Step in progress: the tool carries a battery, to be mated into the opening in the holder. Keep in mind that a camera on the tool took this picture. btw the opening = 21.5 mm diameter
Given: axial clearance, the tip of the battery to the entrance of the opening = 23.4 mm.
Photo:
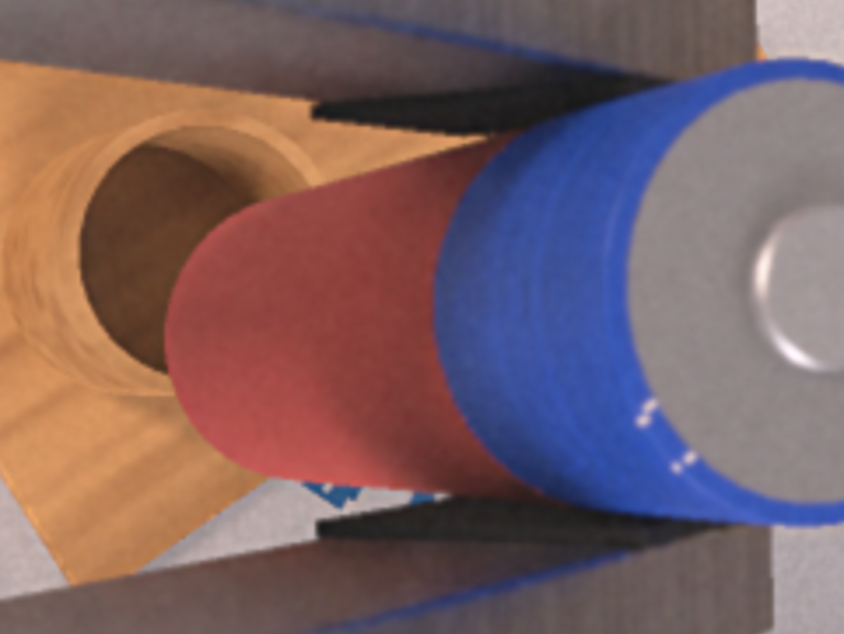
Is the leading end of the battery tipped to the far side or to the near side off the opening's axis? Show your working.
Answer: If it were straight, the battery would be seen about 20° from end-on
It's seen about 19° from end-on
Its back end leans 20 - 19 = 1° to the near side, so its leading end points to the far side
Answer: far side
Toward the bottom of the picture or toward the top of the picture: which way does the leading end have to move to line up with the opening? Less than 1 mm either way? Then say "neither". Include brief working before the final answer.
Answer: Leading end at (305, 336), opening at (207, 252)
Gap along the axis ≈ 23.4 mm
Pushed straight in, it lands at (205, 340)
Its miss has a component of 87.4 px toward the bottom of the picture
Scale that way ≈ 11.96 px/mm
Offset = 87.4 / 11.96 = 7.3 mm
Answer: up
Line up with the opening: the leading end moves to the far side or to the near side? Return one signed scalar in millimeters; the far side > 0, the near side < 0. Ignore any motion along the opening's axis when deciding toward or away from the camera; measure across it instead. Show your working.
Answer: Leading end at (305, 336), opening at (207, 252)
Gap along the axis ≈ 23.4 mm
Pushed straight in, it lands at (205, 340)
Its miss has a component of 9.6 px to the near side
Scale that way ≈ 11.74 px/mm
Offset = 9.6 / 11.74 = 0.8 mm
Answer: +0.8
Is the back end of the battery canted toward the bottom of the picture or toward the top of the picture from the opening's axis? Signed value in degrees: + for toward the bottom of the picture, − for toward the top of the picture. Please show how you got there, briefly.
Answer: Leading end at (305, 336)
50 mm back along its center line: (612, 307)
If it were straight, that would be at (640, 324)
The difference has a component of 19.6 px toward the top of the picture
At about 18.87 px/mm, that's 19.6 / 18.87 = 1.0 mm
Its back end leans asin(1.0 / 50) = 1° that way, so its leading end points toward the bottom of the picture
Answer: -1
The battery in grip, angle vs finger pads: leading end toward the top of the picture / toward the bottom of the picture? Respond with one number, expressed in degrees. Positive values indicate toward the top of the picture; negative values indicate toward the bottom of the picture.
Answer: -2
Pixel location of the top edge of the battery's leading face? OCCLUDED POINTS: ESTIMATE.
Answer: (293, 195)
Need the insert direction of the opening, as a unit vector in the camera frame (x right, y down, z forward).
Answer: [-0.53, 0.10, 0.84]
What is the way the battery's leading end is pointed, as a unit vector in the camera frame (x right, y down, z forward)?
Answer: [-0.50, 0.11, 0.86]
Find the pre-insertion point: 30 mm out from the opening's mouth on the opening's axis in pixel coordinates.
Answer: (340, 232)
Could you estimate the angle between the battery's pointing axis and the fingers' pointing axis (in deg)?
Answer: 55°
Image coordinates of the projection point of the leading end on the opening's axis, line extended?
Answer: (307, 237)
